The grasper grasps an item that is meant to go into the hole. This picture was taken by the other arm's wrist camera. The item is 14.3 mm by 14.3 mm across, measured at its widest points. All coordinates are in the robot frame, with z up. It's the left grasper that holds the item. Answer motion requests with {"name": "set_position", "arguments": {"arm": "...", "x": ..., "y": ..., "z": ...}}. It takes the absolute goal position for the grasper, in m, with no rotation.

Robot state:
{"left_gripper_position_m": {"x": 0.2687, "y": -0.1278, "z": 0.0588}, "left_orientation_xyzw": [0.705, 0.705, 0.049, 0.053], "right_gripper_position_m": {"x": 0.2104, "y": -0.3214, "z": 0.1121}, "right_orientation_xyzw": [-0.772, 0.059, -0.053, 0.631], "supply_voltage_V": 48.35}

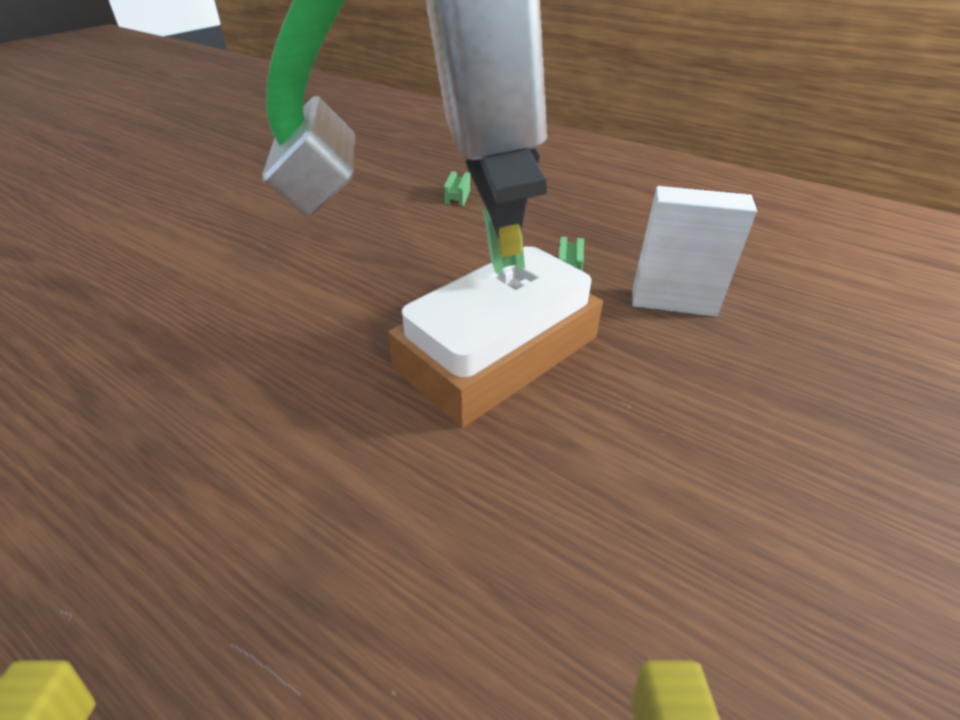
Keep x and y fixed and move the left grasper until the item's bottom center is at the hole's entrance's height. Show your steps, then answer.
Now at {"x": 0.2687, "y": -0.1278, "z": 0.0588}
Move by {"x": 0.0000, "y": 0.0000, "z": -0.0092}
x: 0.2687 + 0.0000 = 0.2687
y: -0.1278 + 0.0000 = -0.1278
z: 0.0588 - 0.0092 = 0.0496
So: {"name": "set_position", "arguments": {"arm": "left", "x": 0.2687, "y": -0.1278, "z": 0.0496}}
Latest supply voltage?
48.35 V
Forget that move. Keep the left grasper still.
{"name": "set_position", "arguments": {"arm": "left", "x": 0.2687, "y": -0.1278, "z": 0.0588}}
